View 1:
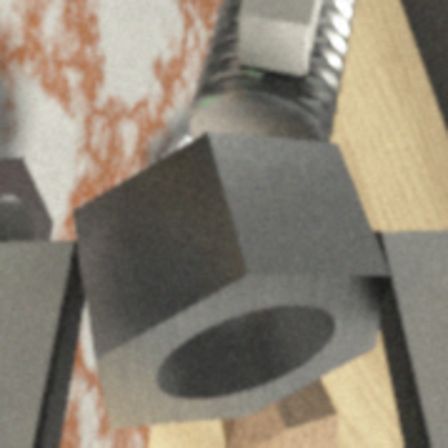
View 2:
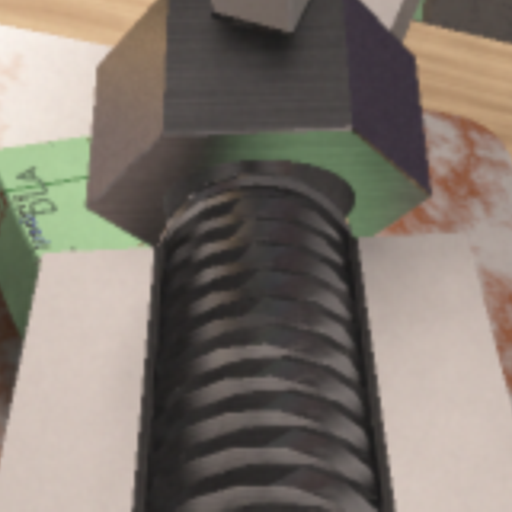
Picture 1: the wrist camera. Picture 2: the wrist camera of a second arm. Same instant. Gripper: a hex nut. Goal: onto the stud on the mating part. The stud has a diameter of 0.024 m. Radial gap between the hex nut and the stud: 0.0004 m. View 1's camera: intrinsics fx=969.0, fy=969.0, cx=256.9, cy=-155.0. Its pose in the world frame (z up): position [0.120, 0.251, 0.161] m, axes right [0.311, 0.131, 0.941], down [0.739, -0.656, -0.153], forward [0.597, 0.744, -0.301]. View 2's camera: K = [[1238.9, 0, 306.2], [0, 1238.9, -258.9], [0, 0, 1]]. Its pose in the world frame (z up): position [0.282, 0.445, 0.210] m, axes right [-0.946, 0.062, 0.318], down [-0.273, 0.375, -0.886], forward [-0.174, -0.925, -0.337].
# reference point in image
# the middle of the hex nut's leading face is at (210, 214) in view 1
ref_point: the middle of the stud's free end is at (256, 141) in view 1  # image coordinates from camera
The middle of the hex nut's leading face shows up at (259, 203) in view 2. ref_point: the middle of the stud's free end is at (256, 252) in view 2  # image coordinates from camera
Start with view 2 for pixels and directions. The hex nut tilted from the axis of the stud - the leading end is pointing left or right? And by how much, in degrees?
1 degree left

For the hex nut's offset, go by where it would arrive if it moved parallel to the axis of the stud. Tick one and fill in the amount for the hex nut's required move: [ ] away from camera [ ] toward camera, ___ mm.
Toward camera, 4 mm

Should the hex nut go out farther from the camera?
No

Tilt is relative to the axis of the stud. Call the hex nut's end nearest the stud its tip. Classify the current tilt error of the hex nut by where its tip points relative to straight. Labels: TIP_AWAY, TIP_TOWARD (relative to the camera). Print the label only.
TIP_AWAY

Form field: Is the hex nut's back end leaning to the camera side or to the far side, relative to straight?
The back end leans 28° to the camera side.
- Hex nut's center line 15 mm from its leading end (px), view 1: (237, 314)
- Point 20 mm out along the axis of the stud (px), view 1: (227, 262)
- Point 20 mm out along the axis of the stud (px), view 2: (253, 146)
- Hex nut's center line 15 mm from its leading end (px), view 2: (257, 96)
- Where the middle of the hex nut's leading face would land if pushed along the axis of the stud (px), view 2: (262, 281)
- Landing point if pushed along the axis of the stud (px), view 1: (231, 134)

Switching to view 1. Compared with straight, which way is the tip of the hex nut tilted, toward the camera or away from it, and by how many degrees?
Away from the camera, 5°

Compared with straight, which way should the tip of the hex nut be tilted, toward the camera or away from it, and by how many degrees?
Toward the camera, 5°

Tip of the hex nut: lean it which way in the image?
Right

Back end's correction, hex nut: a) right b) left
b
